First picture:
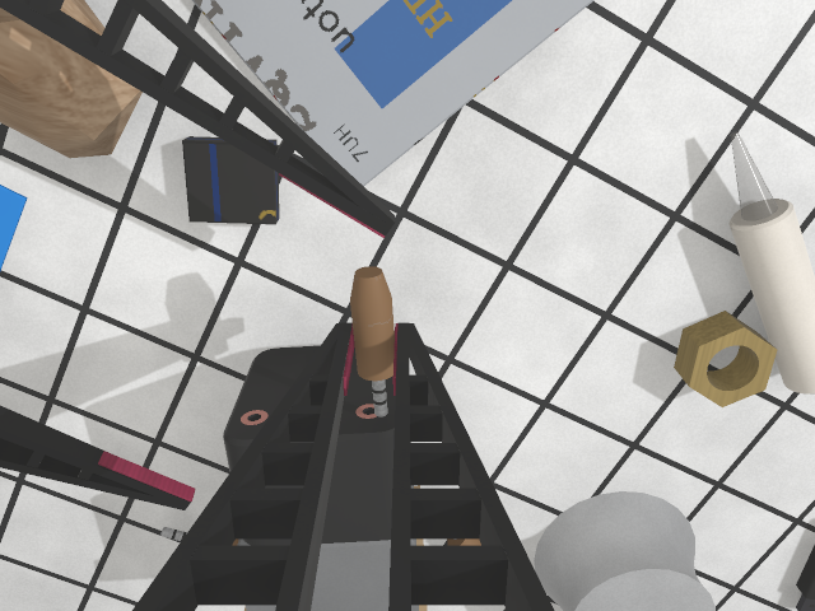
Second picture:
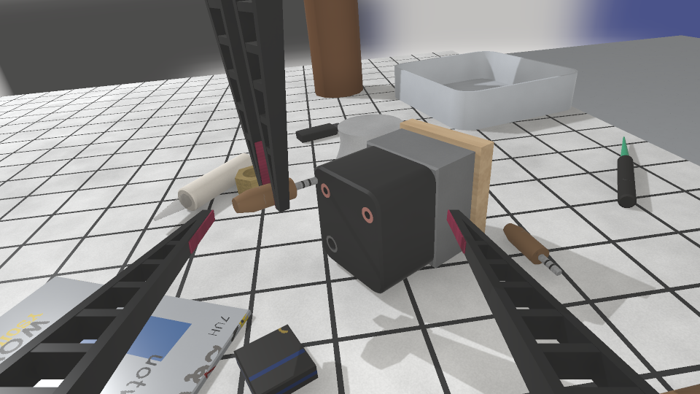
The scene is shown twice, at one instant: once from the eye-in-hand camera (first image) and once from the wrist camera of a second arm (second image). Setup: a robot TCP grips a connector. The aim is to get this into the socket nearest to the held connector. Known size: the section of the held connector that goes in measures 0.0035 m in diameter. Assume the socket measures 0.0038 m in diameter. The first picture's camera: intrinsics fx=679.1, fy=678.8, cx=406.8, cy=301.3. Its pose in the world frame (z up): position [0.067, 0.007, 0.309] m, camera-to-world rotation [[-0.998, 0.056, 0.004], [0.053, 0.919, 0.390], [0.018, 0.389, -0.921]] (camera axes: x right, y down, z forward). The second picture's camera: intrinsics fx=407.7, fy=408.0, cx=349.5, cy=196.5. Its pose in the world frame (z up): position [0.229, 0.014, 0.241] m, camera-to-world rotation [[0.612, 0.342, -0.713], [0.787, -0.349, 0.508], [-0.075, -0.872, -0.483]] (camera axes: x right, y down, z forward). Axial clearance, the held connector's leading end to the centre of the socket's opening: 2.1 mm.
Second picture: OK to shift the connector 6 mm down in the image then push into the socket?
Not yet. Tilt the connector's rear end 3 deg down in the image and 2 deg away from the camera, pivoting on its tip. Then make that move, and push it straight in.
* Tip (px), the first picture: (381, 414)
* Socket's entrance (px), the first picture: (369, 411)
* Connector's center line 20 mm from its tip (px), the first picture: (375, 349)
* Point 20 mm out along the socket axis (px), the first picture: (363, 345)
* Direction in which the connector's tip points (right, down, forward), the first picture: [0.06, 0.89, 0.46]
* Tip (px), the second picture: (316, 180)
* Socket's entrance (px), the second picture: (325, 190)
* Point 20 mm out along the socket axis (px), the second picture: (289, 205)
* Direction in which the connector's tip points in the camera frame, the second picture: [0.79, -0.29, 0.54]
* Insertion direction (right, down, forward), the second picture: [0.79, -0.35, 0.51]
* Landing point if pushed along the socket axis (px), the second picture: (320, 178)
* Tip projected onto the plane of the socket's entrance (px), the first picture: (381, 421)
